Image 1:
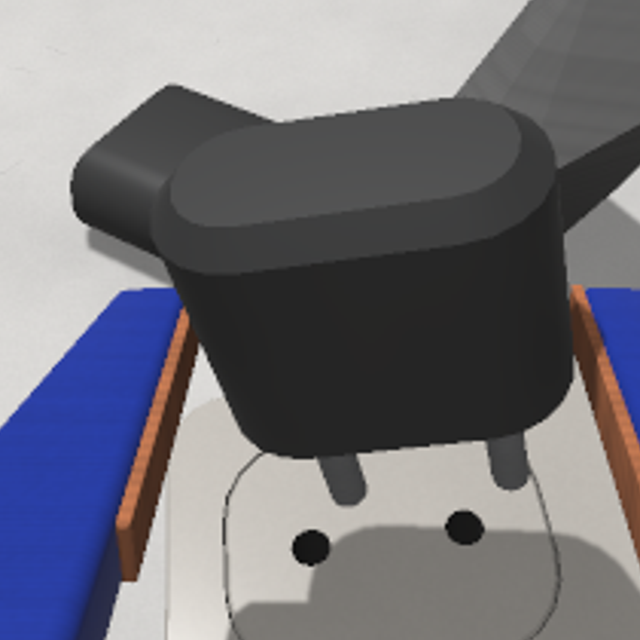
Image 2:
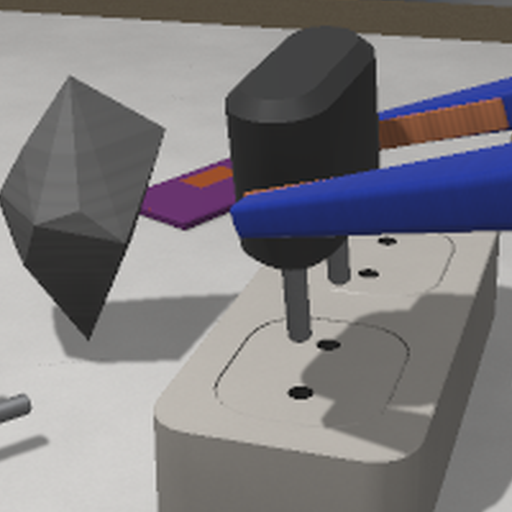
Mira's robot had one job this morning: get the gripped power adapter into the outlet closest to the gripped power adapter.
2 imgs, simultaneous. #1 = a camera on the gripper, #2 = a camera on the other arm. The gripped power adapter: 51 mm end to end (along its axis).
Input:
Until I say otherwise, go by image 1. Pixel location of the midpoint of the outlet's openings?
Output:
(388, 537)

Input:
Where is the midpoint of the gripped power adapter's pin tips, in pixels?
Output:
(429, 484)

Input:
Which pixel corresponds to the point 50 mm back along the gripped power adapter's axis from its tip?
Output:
(344, 167)

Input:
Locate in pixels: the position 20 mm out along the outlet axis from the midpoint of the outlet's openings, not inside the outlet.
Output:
(389, 442)

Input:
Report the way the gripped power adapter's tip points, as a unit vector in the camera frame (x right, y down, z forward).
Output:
[0.18, 0.74, 0.65]

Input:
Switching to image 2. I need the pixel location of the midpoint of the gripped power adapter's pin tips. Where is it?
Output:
(320, 307)

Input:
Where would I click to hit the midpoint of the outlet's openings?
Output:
(314, 367)

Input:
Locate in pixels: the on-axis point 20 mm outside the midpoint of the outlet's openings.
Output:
(315, 269)

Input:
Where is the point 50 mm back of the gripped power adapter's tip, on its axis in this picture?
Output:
(301, 65)

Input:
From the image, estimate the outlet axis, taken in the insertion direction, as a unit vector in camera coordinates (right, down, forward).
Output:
[0.00, 0.95, 0.32]

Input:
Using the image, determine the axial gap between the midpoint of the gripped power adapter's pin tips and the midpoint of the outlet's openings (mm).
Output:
10 mm

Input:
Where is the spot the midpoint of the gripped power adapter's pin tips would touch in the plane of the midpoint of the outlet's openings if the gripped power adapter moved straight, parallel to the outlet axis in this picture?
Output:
(320, 355)

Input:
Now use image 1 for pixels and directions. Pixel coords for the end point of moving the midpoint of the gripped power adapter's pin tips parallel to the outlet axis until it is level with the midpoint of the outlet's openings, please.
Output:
(427, 530)

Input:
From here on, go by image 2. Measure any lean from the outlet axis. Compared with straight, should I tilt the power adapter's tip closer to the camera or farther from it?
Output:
Closer to the camera.

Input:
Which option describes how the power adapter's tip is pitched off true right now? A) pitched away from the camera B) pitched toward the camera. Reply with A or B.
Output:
A

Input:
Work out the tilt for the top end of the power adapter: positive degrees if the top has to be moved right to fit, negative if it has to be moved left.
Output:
+4°

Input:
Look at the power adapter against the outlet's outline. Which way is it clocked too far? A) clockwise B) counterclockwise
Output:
A

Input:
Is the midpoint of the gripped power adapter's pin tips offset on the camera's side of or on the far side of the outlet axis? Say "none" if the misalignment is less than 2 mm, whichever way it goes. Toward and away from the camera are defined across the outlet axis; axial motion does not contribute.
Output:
far side

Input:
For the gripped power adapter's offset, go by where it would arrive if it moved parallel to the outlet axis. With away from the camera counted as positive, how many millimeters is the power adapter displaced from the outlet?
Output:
5 mm

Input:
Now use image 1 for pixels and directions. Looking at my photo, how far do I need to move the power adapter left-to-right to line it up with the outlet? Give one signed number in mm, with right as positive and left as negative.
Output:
-5 mm

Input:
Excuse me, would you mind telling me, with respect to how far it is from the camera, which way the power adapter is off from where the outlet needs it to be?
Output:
Too far from the camera

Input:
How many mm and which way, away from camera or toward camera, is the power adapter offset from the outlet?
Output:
1 mm away from the camera.
